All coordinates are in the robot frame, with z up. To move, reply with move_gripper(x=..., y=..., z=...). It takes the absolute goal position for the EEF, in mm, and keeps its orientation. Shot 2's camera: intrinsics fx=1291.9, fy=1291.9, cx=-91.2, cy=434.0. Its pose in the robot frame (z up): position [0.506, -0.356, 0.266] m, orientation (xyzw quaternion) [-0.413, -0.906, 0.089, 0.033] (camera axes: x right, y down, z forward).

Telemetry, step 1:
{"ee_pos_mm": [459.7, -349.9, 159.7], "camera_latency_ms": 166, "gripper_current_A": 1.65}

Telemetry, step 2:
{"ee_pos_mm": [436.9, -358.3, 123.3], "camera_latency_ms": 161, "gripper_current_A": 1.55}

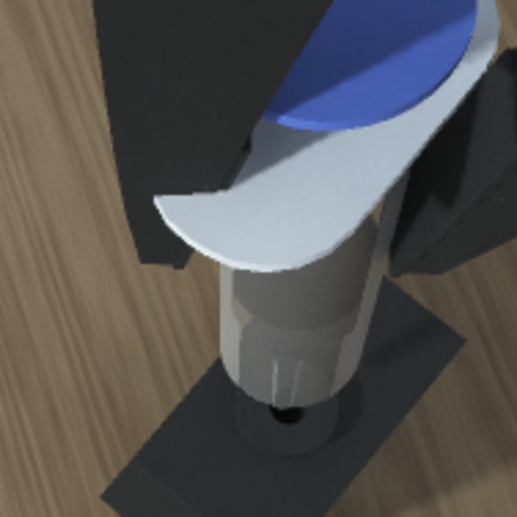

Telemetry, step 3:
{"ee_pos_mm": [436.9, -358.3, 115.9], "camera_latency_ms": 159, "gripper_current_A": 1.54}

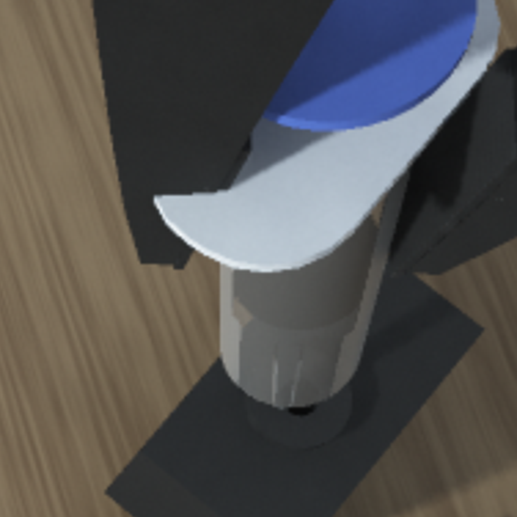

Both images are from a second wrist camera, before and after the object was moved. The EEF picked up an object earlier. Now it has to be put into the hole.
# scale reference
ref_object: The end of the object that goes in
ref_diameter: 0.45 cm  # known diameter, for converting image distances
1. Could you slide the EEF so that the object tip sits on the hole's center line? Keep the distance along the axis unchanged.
move_gripper(x=434.3, y=-356.2, z=115.9)
